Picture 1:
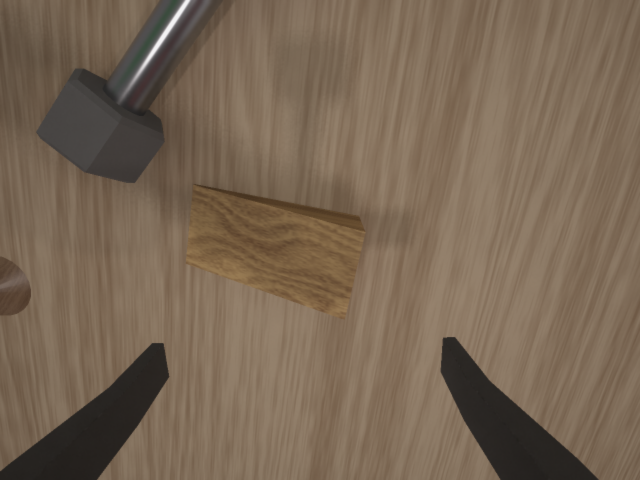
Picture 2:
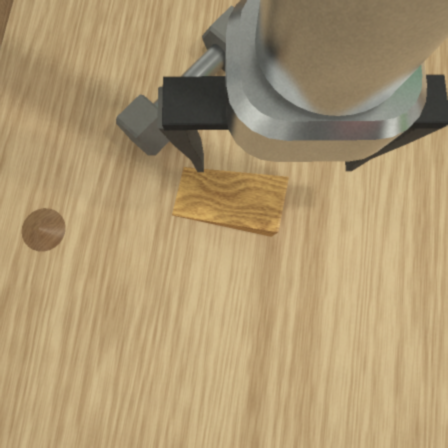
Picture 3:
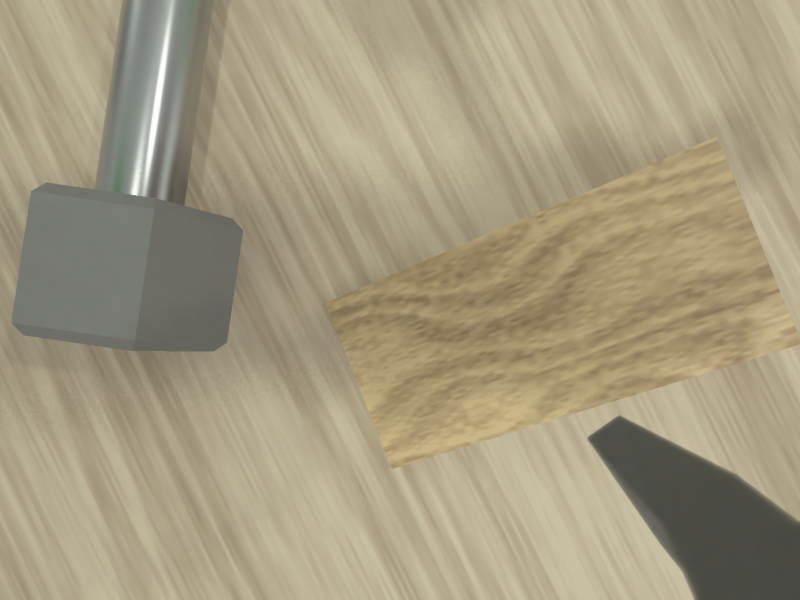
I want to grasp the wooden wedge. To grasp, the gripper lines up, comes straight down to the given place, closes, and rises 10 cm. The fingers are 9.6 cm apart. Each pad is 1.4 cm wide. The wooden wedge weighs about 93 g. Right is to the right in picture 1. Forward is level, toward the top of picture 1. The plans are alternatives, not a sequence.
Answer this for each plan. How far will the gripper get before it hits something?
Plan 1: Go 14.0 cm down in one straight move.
About 12.1 cm
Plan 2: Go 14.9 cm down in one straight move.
About 12.1 cm
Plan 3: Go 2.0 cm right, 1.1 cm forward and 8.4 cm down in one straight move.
All the way
